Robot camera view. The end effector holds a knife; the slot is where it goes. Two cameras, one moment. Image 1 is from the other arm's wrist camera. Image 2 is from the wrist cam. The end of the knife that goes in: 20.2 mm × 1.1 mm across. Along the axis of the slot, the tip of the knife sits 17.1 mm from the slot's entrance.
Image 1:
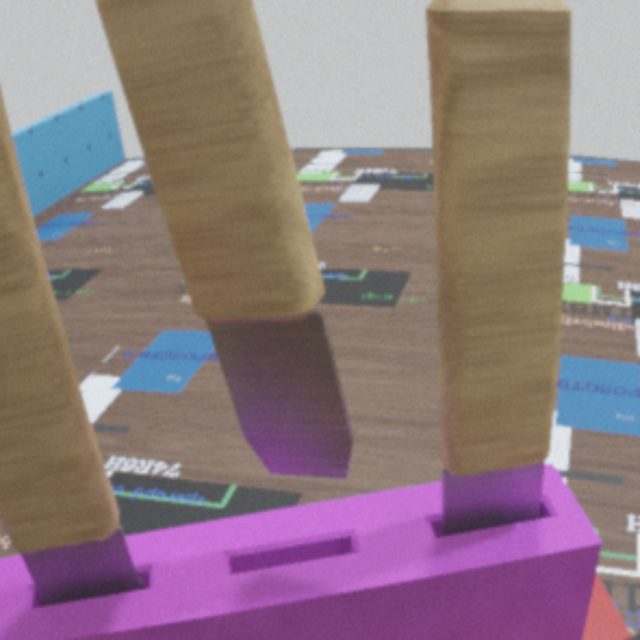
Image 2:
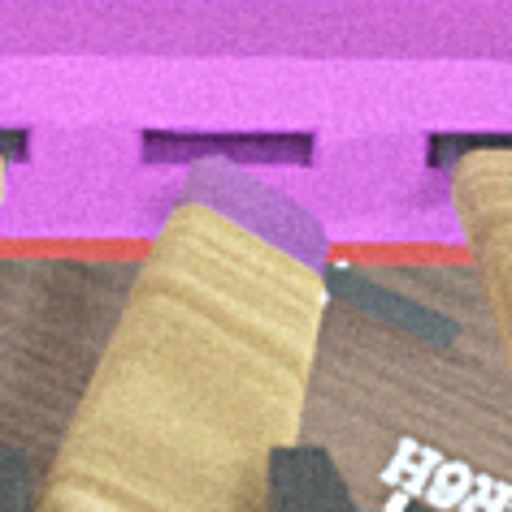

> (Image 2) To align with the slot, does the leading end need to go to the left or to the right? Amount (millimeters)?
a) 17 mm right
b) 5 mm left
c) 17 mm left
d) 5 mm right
b
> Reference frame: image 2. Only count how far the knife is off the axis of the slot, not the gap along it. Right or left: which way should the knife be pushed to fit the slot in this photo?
It should be pushed to the left.
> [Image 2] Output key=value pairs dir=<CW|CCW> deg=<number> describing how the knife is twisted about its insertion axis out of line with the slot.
dir=CW deg=29.5
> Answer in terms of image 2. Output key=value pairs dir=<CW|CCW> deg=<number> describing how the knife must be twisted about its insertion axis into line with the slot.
dir=CCW deg=29.5
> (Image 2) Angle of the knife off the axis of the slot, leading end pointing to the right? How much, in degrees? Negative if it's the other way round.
6.7
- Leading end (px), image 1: (308, 475)
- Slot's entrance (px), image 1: (290, 551)
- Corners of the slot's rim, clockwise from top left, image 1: (227, 553), (350, 532), (355, 549), (229, 571)
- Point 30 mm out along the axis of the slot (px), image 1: (269, 420)
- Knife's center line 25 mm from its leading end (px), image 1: (273, 354)
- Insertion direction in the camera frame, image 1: [0.10, 0.75, 0.65]
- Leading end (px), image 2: (266, 185)
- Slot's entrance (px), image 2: (226, 150)
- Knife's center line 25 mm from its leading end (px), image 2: (247, 245)
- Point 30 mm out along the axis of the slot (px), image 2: (228, 216)
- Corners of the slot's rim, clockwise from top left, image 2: (140, 131), (314, 133), (313, 168), (140, 166)
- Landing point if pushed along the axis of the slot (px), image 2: (263, 149)
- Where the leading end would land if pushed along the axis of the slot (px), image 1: (317, 546)
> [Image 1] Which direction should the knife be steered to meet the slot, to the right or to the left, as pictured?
It should be steered to the left.
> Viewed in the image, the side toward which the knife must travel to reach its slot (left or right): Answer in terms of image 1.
Left
